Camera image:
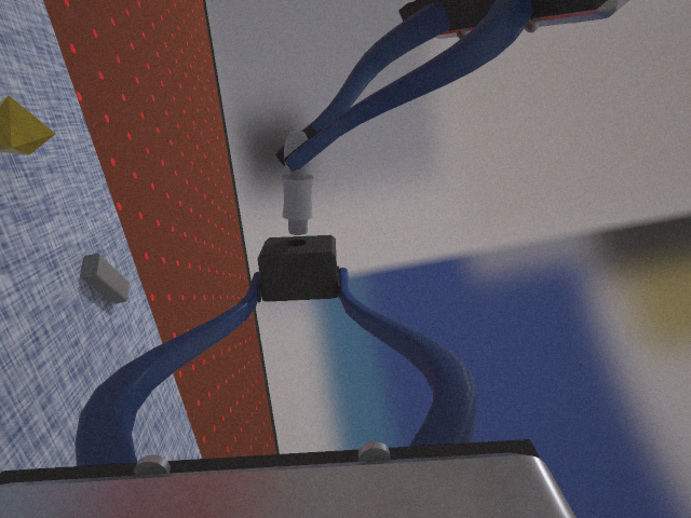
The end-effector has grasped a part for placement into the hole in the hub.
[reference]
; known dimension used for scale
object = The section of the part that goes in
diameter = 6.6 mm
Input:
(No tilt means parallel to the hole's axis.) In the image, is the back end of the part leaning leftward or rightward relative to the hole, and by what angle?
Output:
Rightward, 3.9°
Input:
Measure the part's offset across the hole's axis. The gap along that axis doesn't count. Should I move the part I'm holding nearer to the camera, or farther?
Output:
I should move it nearer.
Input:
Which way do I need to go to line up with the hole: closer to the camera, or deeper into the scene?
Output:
Closer to the camera.
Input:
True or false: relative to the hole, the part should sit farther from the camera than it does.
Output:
False
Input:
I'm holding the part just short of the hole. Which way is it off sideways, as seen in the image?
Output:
Right.
